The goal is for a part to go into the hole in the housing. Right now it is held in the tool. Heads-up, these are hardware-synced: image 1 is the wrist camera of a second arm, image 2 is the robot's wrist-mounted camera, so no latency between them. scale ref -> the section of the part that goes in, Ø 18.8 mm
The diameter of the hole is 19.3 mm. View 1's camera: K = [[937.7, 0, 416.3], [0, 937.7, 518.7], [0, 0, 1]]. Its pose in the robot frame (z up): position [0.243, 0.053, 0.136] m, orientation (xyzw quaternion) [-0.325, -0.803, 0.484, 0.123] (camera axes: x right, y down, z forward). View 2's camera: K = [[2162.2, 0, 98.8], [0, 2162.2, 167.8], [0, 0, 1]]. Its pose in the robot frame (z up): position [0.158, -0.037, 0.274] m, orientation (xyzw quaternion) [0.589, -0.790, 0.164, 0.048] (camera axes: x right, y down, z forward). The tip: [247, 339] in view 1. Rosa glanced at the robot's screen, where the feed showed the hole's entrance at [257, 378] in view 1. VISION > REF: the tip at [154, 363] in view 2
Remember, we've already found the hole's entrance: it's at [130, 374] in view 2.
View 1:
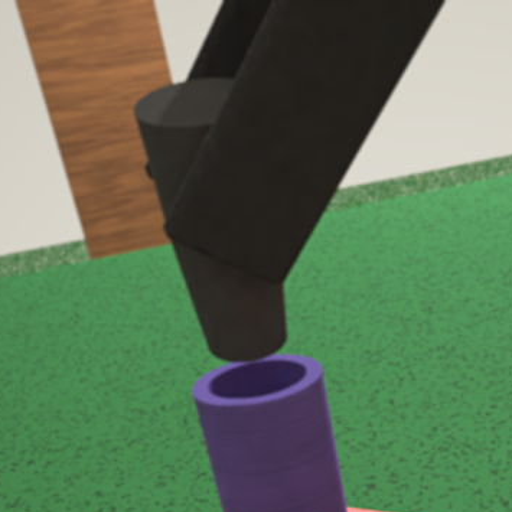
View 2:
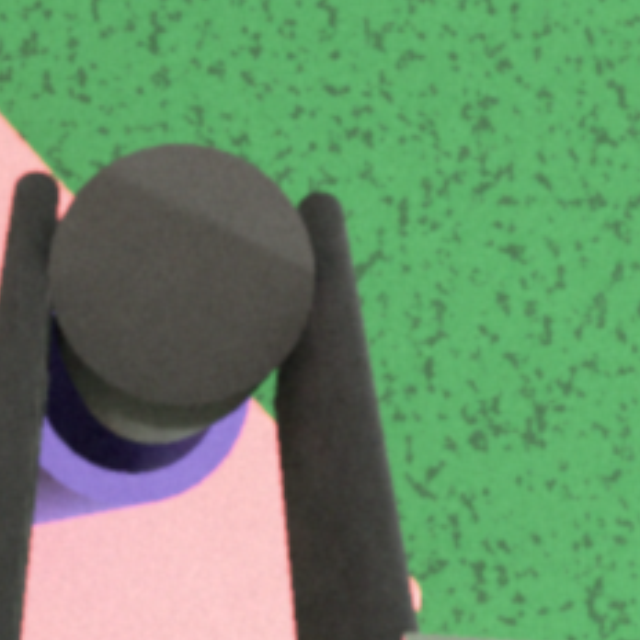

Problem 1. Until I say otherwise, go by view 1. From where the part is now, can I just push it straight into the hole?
No. Swing the part's rear end 15° away from the viewer, pivoting on its tip. Then slide it straight in.

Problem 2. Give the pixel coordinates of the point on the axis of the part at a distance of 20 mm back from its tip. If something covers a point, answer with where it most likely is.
[227, 242]

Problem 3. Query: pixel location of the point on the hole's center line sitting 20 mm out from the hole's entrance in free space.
[235, 276]

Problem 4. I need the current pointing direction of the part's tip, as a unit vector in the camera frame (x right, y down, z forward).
[0.05, 0.71, 0.70]

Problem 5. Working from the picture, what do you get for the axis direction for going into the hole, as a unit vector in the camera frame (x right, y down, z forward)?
[0.12, 0.86, 0.50]

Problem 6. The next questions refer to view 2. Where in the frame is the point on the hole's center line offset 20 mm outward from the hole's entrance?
[194, 349]

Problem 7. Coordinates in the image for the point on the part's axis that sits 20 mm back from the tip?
[165, 327]

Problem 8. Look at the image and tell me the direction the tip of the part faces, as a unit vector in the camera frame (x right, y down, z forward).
[-0.02, 0.24, 0.97]

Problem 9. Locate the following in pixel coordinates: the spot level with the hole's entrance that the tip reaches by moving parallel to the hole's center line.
[131, 372]

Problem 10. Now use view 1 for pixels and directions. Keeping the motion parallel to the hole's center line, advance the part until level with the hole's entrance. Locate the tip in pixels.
[256, 378]
